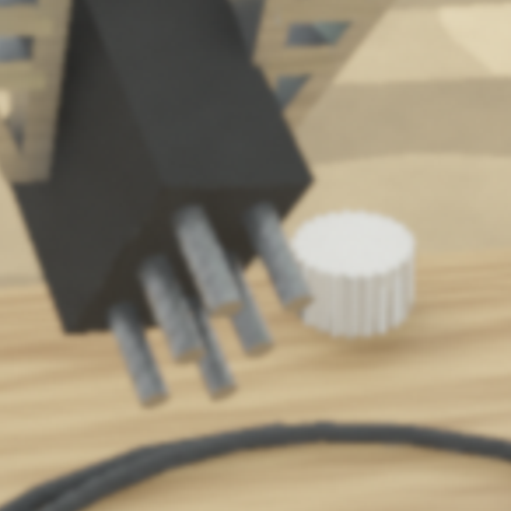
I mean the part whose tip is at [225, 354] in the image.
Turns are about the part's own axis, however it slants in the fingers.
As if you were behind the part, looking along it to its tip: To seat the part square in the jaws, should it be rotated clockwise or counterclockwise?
clockwise

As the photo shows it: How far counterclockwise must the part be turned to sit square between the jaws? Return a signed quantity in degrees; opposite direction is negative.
13.0
